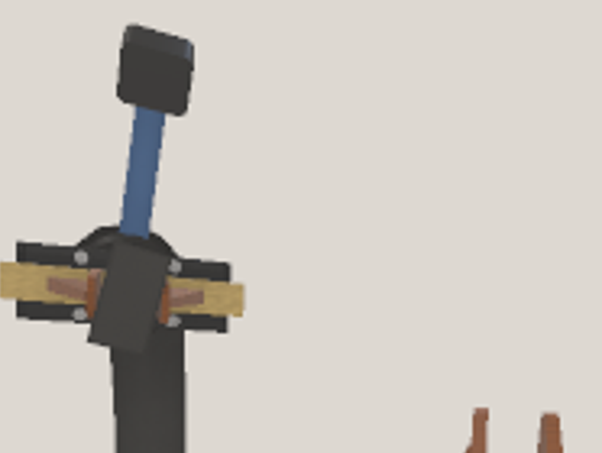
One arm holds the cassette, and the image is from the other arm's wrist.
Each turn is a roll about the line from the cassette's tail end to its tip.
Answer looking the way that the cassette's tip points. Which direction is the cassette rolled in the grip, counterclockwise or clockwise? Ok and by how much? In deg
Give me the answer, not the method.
13 deg counterclockwise
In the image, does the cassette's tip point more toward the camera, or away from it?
toward
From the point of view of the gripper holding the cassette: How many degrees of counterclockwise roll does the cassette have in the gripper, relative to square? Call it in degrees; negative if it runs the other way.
13
